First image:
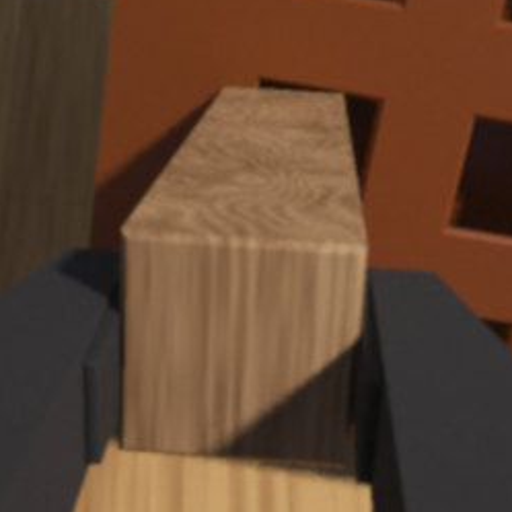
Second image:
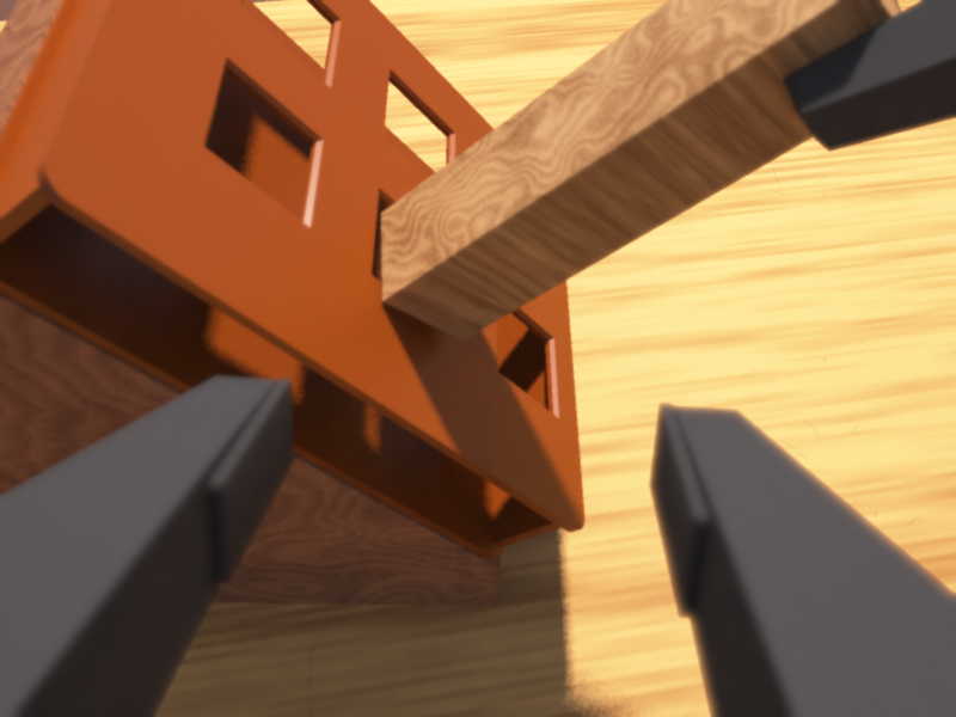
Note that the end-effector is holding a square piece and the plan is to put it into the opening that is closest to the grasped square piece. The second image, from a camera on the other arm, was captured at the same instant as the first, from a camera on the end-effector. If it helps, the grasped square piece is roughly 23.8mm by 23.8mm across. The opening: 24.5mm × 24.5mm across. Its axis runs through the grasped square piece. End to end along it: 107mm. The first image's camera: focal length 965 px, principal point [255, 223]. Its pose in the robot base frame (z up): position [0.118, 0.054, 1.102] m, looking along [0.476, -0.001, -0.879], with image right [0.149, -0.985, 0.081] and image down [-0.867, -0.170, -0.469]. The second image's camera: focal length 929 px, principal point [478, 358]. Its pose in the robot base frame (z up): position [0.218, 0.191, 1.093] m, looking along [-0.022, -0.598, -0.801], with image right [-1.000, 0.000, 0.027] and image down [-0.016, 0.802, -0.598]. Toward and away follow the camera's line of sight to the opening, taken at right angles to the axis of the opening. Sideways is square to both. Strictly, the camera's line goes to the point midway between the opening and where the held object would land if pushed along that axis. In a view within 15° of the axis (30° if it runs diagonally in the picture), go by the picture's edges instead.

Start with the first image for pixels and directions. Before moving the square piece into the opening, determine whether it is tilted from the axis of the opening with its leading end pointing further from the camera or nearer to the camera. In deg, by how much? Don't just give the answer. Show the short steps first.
Leading end at [280, 148]
50 mm back along its center line: [267, 209]
If it were straight, that would be at [268, 242]
The difference has a component of 31.5 px nearer to the camera
At about 5.94 px/mm, that's 31.5 / 5.94 = 5.3 mm
Its rear end leans asin(5.3 / 50) = 6° that way, so its leading end points further from the camera
Answer: further, 6°
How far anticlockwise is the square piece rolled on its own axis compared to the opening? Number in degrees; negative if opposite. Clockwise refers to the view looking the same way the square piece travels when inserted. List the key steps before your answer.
Across its leading end, its midline runs from [226, 144] to [334, 151]
Matched to the opening, that would run from [226, 138] to [334, 157]
So it's rolled about 7° anticlockwise
Answer: +7
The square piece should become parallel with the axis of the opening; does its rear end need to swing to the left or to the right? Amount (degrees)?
right, 1°
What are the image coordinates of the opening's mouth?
[308, 149]
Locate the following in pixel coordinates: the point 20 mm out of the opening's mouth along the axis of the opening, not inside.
[307, 181]
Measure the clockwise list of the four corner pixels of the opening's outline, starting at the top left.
[259, 81], [379, 102], [355, 213], [240, 194]
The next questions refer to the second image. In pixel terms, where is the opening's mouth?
[415, 261]
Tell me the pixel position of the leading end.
[419, 278]
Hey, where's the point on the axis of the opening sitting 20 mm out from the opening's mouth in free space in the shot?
[484, 223]
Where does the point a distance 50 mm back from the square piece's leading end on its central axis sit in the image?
[595, 163]
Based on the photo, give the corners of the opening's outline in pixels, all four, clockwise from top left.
[381, 193], [450, 251], [448, 330], [374, 273]
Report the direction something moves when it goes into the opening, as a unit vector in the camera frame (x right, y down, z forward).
[-0.79, 0.37, 0.49]
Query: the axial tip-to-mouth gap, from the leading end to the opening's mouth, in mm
1.4 mm
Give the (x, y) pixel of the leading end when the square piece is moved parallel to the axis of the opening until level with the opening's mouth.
[415, 281]
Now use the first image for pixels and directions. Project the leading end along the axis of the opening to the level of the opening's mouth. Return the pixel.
[280, 146]
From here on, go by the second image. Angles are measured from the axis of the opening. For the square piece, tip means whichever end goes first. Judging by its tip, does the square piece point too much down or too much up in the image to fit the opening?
down
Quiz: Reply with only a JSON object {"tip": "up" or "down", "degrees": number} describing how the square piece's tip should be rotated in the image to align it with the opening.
{"tip": "up", "degrees": 4}
